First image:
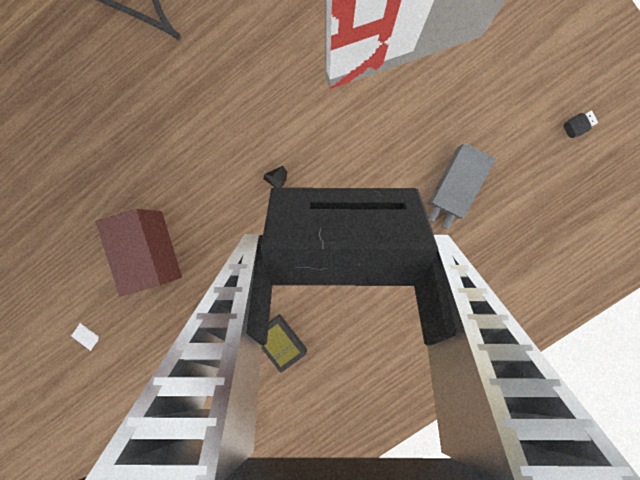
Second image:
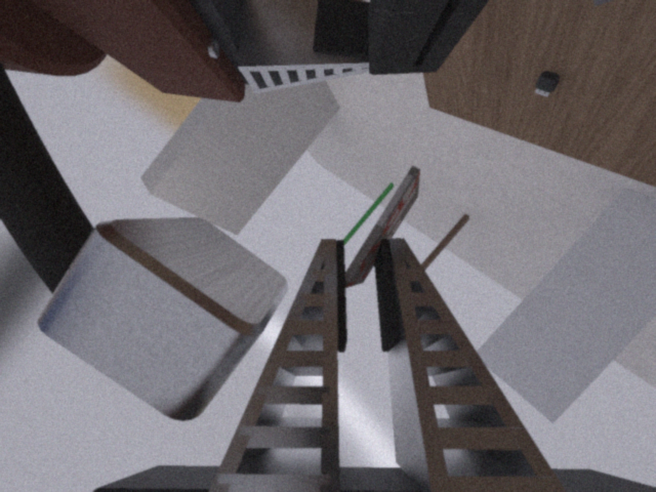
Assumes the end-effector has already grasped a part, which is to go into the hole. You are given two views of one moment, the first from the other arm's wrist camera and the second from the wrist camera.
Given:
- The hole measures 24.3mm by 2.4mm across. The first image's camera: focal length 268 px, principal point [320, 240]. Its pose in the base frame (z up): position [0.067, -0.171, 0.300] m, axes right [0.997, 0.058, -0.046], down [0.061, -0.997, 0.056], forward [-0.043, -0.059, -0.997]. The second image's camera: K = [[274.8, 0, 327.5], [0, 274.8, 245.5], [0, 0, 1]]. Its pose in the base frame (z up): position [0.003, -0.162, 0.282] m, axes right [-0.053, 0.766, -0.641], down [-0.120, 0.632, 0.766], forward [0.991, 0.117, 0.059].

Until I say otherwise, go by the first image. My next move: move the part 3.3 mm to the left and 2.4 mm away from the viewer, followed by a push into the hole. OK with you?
Not yet. Swing the part's rear end 6° to the left and 33° away from the viewer, pivoting on its leading end. Turn it 19° clockwise, as seen from its rear end. Then make that move, and slide it straight in.
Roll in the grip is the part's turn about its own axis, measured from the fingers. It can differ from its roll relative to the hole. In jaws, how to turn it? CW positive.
+18°
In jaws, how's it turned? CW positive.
-18°
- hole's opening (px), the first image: [357, 205]
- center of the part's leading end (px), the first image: [402, 57]
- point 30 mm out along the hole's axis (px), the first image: [378, 74]
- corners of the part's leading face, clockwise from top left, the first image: [324, 77], [475, 26], [480, 38], [329, 90]
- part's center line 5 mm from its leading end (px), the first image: [413, 28]
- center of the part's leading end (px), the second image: [416, 182]
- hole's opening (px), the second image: [433, 39]
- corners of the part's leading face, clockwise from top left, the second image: [412, 165], [420, 169], [418, 196], [412, 192]
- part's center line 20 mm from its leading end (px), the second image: [375, 246]
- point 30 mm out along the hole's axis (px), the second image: [431, 167]
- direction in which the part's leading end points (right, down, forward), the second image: [0.52, -0.85, -0.09]
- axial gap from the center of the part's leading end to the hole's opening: 33.4 mm
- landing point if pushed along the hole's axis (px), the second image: [416, 46]
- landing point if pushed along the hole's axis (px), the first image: [369, 213]
